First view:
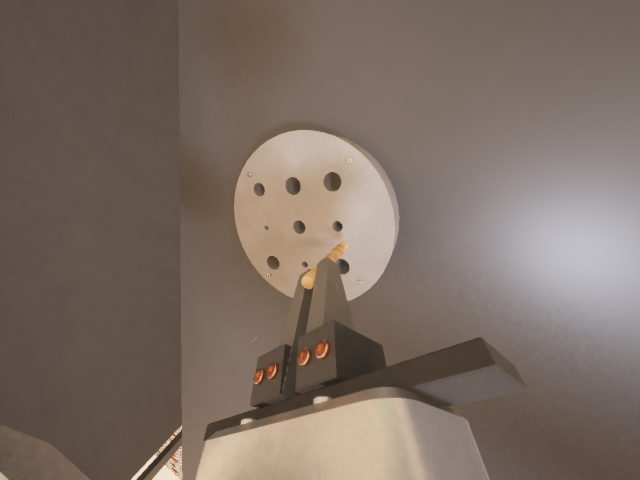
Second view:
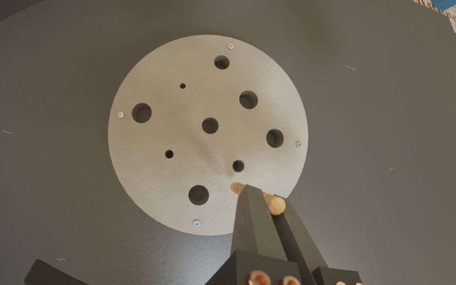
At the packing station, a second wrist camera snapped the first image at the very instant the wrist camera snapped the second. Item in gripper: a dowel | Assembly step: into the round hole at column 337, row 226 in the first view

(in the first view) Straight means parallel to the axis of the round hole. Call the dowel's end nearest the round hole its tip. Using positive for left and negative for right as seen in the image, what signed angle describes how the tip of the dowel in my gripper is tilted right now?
2°
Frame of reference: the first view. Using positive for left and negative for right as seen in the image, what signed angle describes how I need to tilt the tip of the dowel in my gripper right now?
-2°
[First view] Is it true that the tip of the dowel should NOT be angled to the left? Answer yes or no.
yes
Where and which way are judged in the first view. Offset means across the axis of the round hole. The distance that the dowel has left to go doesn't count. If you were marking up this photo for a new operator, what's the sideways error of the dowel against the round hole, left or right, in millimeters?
Right, 8.8 mm
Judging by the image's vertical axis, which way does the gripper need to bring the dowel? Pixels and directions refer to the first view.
Up
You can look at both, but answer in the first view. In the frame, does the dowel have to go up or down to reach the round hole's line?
It has to go up in the frame.
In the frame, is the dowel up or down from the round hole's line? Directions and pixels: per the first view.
It's down from the line in the frame.
